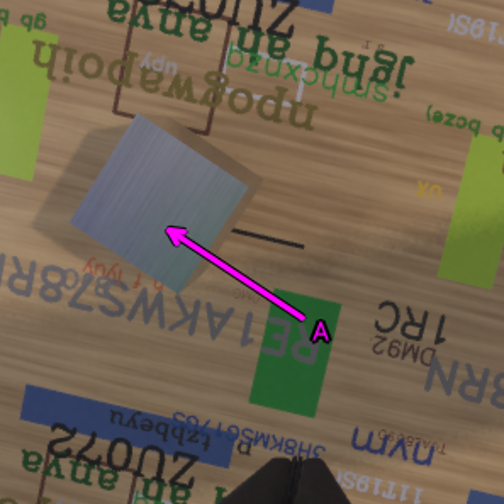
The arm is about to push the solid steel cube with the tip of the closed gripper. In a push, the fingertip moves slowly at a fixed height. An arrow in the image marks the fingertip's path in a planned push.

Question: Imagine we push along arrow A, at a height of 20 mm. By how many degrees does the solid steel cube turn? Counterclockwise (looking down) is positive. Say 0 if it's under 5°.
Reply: -31
